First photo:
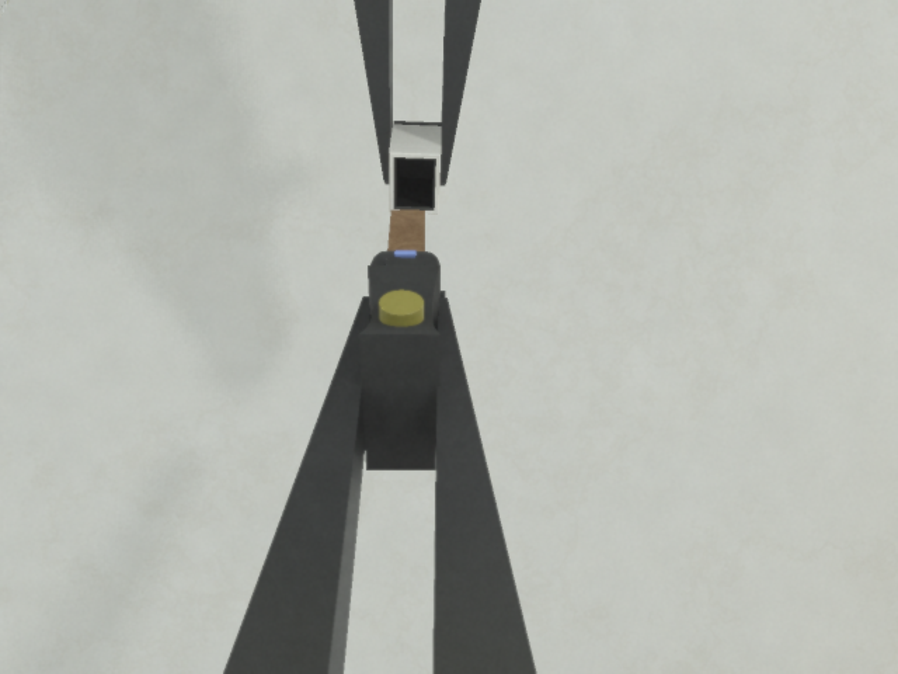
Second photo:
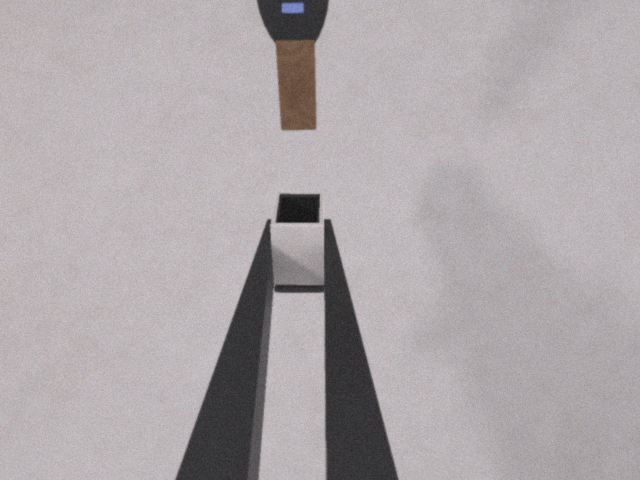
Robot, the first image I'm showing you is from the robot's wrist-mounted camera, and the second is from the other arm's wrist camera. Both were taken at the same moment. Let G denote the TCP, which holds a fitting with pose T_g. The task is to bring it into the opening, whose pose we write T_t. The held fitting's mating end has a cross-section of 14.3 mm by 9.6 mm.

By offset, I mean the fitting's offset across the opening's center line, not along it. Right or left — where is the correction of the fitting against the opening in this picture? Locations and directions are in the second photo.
Left

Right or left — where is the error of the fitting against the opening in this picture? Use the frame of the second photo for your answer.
Right

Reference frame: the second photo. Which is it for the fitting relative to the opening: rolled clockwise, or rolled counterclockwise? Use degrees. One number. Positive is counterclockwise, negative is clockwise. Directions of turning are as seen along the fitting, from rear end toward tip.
1

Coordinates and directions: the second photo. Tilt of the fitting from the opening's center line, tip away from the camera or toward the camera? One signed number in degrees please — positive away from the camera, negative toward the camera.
2

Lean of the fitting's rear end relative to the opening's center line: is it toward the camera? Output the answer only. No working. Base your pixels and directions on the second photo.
yes

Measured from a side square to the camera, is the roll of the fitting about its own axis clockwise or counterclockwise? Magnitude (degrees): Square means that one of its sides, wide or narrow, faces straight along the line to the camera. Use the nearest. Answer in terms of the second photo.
clockwise, 2°

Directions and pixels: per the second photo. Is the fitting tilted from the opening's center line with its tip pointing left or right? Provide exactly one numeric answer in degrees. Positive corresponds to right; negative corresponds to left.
1
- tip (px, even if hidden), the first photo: [408, 231]
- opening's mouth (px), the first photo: [414, 184]
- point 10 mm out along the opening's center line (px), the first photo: [413, 199]
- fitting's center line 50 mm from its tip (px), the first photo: [404, 335]
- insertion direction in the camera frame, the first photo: [0.00, -0.62, 0.79]
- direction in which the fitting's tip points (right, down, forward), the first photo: [-0.02, -0.59, 0.81]
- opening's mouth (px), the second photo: [298, 207]
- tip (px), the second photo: [299, 120]
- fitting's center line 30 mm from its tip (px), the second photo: [294, 5]
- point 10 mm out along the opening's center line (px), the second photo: [297, 178]
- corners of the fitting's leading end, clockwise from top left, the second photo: [284, 111], [315, 110], [315, 129], [282, 130]
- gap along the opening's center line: 28 mm
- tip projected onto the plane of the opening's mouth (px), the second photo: [301, 206]
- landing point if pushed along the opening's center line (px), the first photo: [411, 186]
